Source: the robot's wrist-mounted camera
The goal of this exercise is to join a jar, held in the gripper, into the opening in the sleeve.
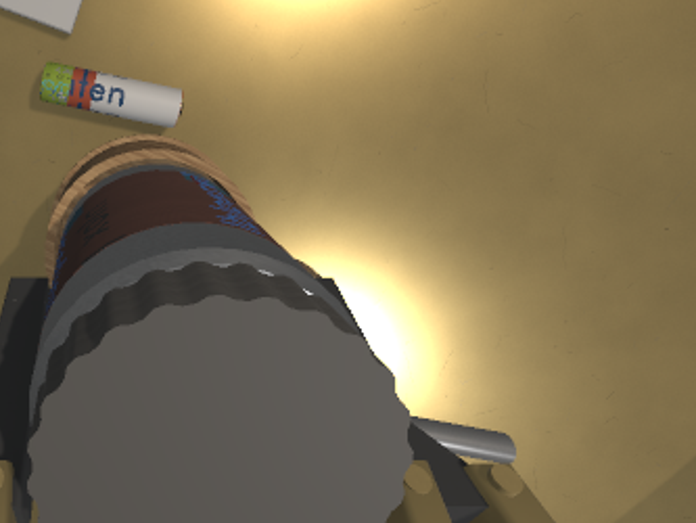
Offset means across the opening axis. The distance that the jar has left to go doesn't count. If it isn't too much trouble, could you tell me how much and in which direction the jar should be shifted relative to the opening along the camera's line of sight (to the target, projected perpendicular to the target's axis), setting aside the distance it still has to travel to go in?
2 mm away from the camera
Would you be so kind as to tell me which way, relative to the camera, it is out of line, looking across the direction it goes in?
Toward the camera
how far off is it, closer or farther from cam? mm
closer, 2 mm
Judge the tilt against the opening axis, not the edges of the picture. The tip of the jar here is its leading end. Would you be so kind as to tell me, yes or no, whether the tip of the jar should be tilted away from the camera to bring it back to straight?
Yes
